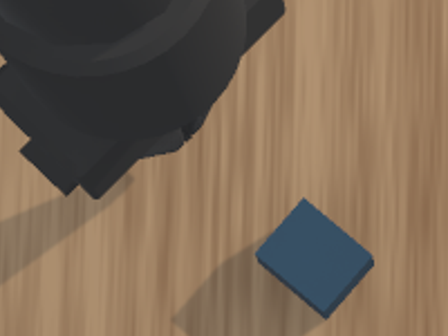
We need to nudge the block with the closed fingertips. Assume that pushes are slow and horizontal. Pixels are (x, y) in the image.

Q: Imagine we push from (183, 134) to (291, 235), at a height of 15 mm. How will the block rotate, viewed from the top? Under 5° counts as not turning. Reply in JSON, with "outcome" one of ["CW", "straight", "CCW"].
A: {"outcome": "straight"}
